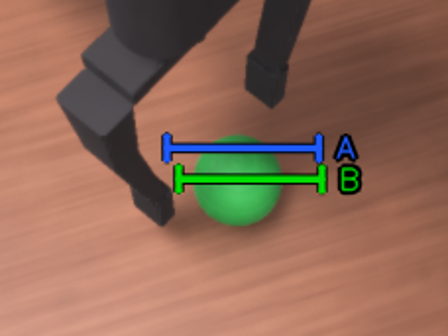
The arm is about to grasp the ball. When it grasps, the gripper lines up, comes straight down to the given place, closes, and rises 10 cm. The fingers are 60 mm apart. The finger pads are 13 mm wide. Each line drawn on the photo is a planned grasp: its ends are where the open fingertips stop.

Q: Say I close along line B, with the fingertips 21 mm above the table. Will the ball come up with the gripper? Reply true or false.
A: true
